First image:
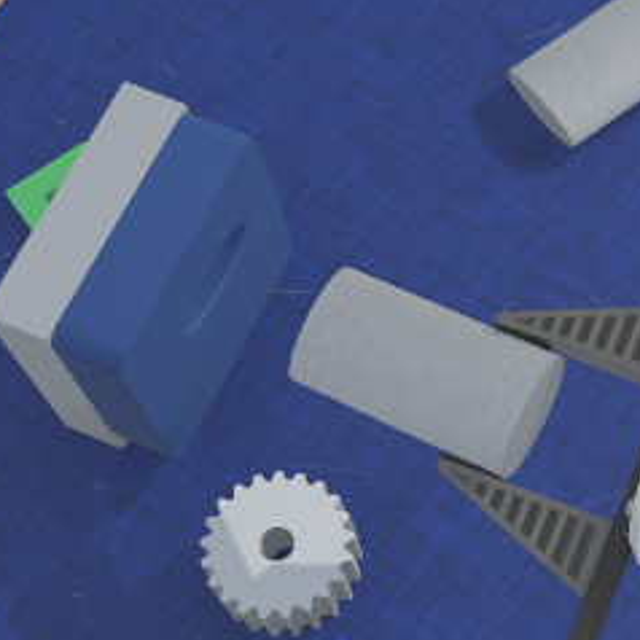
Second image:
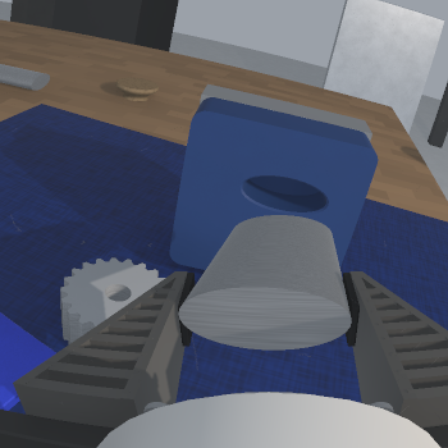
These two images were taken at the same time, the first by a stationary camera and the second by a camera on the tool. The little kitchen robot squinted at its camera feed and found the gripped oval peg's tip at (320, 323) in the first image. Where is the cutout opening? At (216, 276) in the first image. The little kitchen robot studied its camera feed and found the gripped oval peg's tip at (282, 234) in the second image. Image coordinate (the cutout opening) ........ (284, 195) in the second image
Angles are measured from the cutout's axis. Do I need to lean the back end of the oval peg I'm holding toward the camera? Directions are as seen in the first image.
No.
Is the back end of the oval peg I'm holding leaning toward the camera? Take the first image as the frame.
Yes.
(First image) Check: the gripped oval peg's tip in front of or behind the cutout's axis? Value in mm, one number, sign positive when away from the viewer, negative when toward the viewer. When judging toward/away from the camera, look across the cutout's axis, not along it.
-2.3
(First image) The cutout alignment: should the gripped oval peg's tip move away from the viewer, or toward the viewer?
Away
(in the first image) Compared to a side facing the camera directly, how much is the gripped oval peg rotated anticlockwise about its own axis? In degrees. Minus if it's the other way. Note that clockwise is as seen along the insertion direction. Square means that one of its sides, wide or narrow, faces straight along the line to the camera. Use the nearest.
-5
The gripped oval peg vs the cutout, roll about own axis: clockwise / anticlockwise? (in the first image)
Anticlockwise
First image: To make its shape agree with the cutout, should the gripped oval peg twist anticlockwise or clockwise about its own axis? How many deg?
13° clockwise
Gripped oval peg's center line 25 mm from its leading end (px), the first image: (378, 349)
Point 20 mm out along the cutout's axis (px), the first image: (269, 298)
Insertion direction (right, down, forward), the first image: [-0.92, -0.36, 0.16]
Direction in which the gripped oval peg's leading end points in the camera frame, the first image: [-0.82, -0.34, 0.46]
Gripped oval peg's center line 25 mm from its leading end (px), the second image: (278, 250)
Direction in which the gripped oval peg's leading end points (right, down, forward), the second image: [0.08, -0.09, 0.99]
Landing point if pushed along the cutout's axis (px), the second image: (281, 191)
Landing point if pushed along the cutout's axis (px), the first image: (212, 280)
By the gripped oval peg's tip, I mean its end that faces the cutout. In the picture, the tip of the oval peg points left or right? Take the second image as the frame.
right
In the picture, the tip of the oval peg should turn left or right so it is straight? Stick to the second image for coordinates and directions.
left
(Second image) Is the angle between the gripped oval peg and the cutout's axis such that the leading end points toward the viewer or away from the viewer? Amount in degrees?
18° away
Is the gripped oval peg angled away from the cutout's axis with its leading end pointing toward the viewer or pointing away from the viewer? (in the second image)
Away
